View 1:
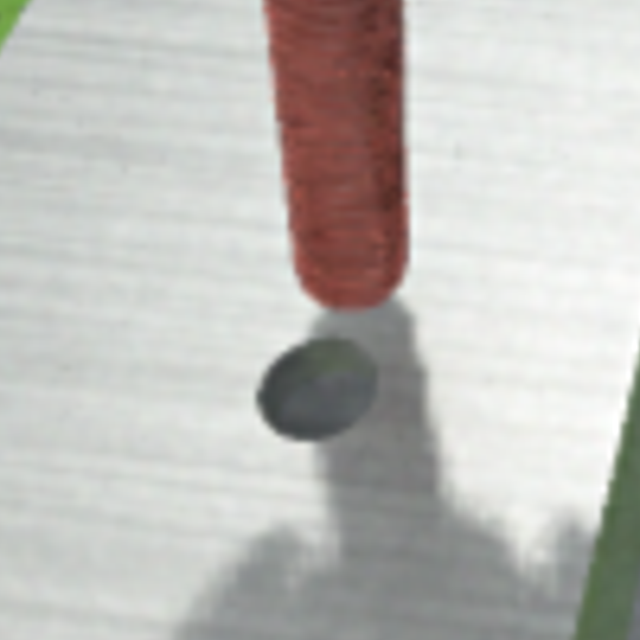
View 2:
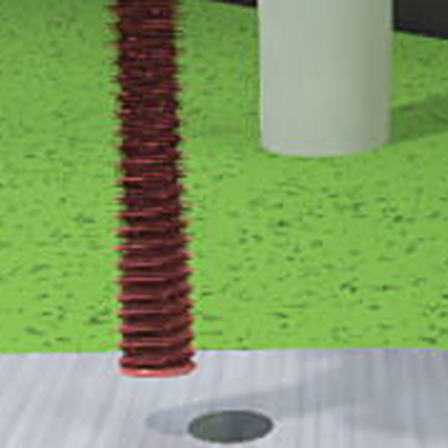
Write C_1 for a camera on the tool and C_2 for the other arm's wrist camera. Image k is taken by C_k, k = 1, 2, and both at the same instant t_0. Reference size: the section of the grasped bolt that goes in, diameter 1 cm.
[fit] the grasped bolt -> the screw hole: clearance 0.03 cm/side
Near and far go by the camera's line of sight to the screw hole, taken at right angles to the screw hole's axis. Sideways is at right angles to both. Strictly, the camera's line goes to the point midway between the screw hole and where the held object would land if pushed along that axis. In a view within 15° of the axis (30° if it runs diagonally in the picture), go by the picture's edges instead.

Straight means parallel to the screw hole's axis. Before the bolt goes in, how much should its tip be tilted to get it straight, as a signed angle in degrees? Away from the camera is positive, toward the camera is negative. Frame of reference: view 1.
-6°
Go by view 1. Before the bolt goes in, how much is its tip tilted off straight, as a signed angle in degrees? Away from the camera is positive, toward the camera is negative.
+6°
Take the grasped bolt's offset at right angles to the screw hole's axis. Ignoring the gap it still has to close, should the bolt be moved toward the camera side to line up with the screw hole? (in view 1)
Yes
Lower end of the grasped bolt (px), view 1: (351, 267)
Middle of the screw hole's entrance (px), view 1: (318, 388)
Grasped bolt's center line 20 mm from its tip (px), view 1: (343, 132)
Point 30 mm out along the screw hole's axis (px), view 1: (226, 184)
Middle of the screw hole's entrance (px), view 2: (230, 426)
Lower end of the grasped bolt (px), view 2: (157, 371)
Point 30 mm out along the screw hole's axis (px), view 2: (221, 181)
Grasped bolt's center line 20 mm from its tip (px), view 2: (151, 204)
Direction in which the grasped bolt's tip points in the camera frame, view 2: [0.04, 0.96, 0.26]
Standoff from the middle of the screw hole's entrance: 6.6 mm
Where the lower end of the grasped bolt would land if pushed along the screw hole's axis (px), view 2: (160, 421)
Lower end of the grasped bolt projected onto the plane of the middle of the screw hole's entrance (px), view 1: (367, 307)
